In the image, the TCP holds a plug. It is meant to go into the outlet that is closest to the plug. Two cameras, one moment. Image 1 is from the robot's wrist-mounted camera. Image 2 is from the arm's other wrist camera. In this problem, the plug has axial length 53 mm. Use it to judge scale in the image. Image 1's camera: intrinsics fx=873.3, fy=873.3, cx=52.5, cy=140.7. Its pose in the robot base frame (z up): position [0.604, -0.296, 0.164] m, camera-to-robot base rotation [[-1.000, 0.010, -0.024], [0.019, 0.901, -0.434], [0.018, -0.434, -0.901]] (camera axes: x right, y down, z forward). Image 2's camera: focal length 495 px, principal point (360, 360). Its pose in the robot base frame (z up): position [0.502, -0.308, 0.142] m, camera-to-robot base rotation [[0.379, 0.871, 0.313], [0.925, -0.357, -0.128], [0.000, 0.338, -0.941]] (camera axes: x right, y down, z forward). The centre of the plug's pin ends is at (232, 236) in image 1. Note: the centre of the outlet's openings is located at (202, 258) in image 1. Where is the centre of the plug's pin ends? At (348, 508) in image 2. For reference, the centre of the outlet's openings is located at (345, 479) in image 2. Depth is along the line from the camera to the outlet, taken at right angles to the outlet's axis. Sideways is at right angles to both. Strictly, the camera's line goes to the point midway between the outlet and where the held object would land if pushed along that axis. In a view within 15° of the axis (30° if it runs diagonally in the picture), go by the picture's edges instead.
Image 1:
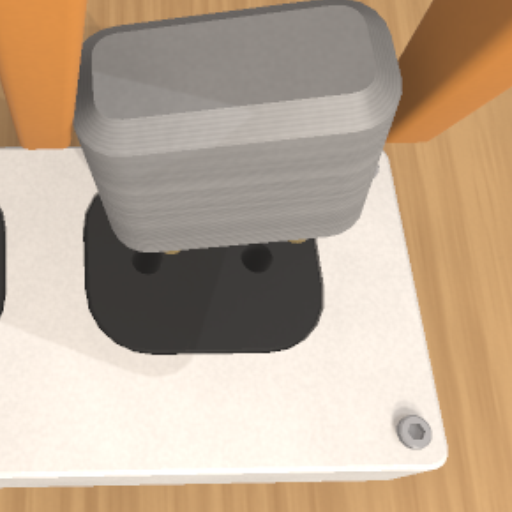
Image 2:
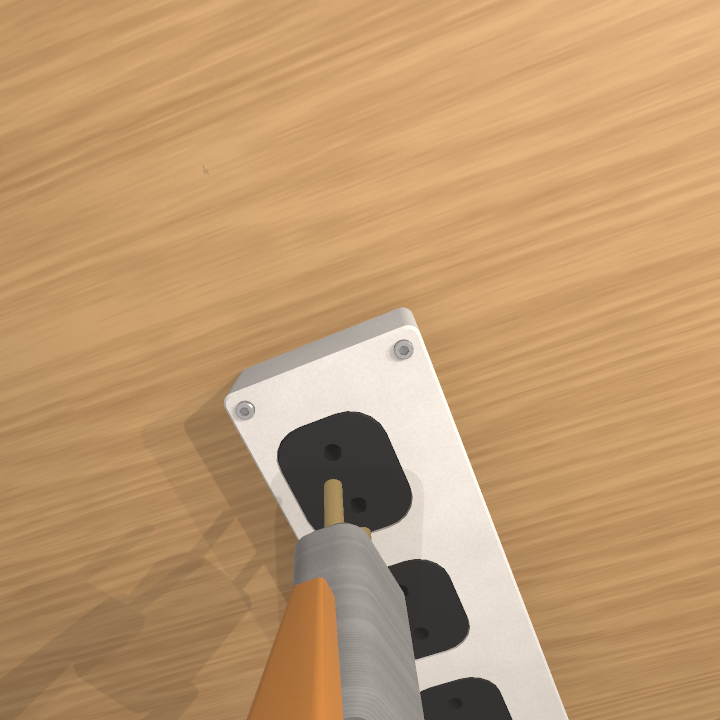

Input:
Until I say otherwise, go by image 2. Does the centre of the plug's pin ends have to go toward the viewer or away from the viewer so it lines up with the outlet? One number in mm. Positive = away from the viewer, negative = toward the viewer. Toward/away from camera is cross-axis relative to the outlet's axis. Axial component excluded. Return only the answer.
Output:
2
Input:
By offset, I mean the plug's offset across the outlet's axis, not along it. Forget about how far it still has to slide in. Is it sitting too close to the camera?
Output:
Yes
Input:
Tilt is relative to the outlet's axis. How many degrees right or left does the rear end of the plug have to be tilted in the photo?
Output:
5° left.
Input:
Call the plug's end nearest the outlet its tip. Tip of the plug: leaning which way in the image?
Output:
Left
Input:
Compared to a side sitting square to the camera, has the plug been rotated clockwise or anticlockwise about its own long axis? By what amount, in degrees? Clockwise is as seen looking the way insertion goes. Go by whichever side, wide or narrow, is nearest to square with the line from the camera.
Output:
Anticlockwise, 21°
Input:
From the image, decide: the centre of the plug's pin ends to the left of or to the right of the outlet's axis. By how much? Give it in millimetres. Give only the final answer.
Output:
Right, 1 mm
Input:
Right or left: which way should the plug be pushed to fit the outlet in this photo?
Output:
It should be pushed to the left.
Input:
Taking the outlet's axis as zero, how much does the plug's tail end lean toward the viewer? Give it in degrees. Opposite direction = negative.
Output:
-11
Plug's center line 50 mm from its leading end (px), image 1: (228, 75)
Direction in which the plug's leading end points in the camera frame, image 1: [0.19, 0.43, 0.88]
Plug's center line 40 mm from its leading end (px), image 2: (358, 675)
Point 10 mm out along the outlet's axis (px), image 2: (344, 500)
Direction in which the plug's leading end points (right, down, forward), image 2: [-0.07, -0.51, 0.85]
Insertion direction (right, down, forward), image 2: [0.00, -0.34, 0.94]
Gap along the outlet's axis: 17 mm
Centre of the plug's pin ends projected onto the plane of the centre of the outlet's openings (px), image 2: (349, 472)
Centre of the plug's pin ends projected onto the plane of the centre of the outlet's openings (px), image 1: (213, 268)
